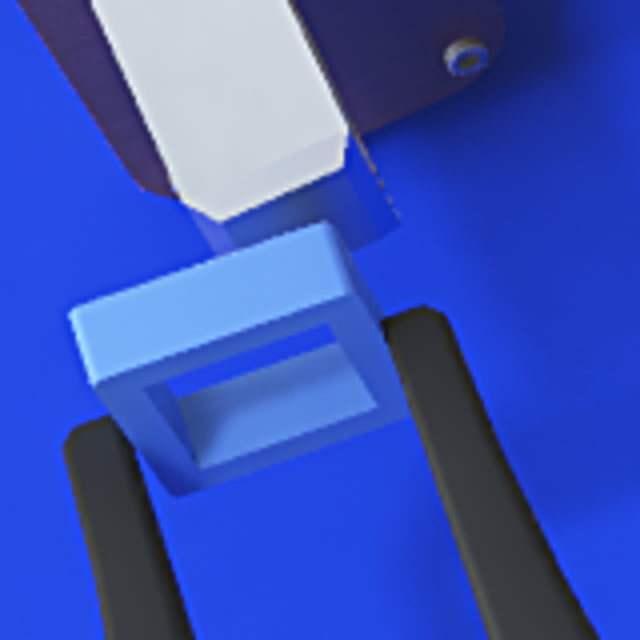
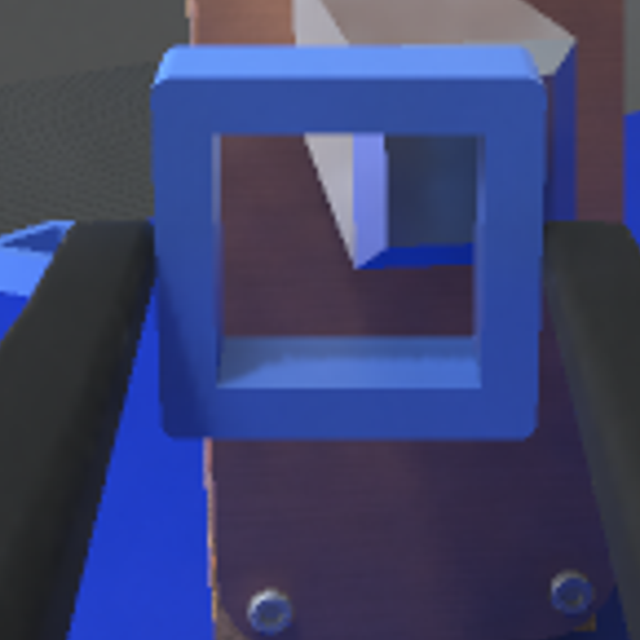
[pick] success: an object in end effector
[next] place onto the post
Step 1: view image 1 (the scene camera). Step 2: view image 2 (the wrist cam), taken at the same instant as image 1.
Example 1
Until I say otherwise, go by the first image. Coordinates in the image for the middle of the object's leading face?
(238, 325)
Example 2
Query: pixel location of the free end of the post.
(302, 230)
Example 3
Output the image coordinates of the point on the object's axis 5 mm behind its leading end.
(253, 371)
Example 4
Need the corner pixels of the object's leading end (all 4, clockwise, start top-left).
(64, 308), (330, 217), (401, 340), (150, 428)
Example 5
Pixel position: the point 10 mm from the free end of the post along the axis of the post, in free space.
(341, 312)
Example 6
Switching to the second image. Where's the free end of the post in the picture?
(470, 160)
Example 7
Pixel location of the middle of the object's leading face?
(348, 220)
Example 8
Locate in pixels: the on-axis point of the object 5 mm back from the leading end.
(348, 247)
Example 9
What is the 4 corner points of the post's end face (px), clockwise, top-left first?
(383, 80), (553, 73), (554, 239), (386, 247)
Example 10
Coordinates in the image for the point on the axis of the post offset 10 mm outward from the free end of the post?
(495, 194)
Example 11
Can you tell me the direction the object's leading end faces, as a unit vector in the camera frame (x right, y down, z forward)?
[0.00, -0.29, 0.96]
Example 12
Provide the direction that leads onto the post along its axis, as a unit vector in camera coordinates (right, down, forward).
[-0.10, -0.19, 0.98]
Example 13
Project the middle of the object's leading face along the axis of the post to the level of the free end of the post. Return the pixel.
(341, 204)
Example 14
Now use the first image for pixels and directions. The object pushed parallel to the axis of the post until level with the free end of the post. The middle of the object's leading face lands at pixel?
(221, 287)
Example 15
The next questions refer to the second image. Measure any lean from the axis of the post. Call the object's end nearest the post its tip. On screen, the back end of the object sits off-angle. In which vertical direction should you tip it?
Up
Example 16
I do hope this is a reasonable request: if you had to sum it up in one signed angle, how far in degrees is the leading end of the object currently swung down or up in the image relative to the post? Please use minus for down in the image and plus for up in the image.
+5.7°
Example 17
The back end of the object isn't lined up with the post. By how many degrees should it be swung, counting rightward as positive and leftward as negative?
+5.6°
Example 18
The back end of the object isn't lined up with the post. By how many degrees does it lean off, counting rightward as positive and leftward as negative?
-5.6°
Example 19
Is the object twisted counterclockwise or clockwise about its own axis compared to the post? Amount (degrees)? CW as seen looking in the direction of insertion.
clockwise, 1.0°
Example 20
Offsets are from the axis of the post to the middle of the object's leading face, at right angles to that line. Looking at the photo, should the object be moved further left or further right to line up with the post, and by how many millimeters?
Further right, 8.7 mm
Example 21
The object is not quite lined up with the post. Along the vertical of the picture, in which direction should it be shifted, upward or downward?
Upward
